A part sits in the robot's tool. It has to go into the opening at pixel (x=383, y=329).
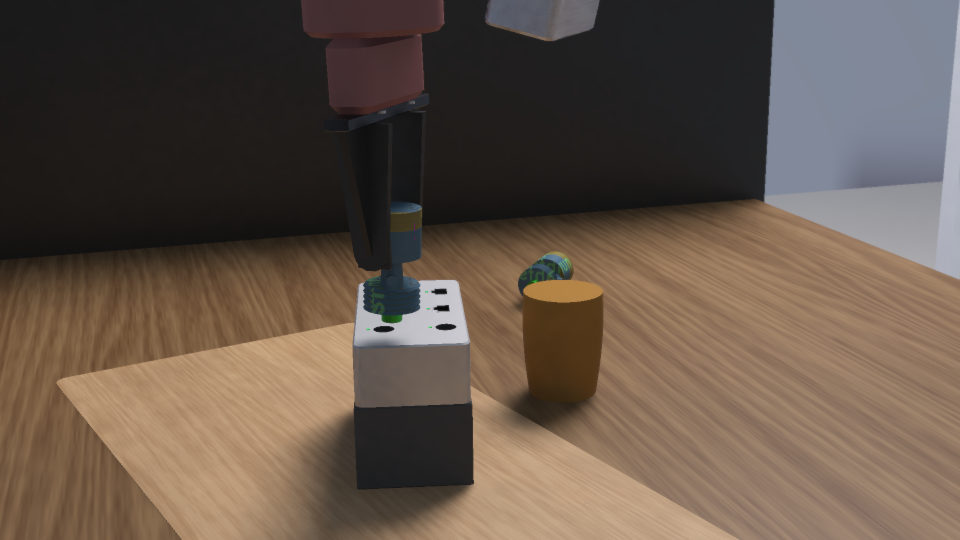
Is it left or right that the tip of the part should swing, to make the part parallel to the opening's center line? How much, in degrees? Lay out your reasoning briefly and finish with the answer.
Tip at (391, 320)
50 mm back along its center line: (392, 229)
If it were straight, that would be at (388, 229)
The difference has a component of 3.4 px right
At about 1.92 px/mm, that's 3.4 / 1.92 = 1.8 mm
Its top leans asin(1.8 / 50) = 2° that way, so its tip points left
Final answer: right, 2°
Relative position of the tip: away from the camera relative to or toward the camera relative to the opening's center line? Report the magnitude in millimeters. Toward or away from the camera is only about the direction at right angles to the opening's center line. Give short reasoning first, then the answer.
Tip at (391, 320), opening at (383, 329)
Gap along the axis ≈ 11.2 mm
Pushed straight in, it lands at (392, 340)
Its miss has a component of 11.3 px toward the camera
Scale that way ≈ 0.58 px/mm
Offset = 11.3 / 0.58 = 19.5 mm
Final answer: toward, 19.5 mm
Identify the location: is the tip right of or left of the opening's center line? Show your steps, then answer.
Tip at (391, 320), opening at (383, 329)
Gap along the axis ≈ 11.2 mm
Pushed straight in, it lands at (392, 340)
Its miss has a component of 8.3 px right
Scale that way ≈ 1.85 px/mm
Offset = 8.3 / 1.85 = 4.5 mm
Final answer: right
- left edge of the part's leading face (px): (381, 320)
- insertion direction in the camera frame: [0.01, 0.96, 0.27]
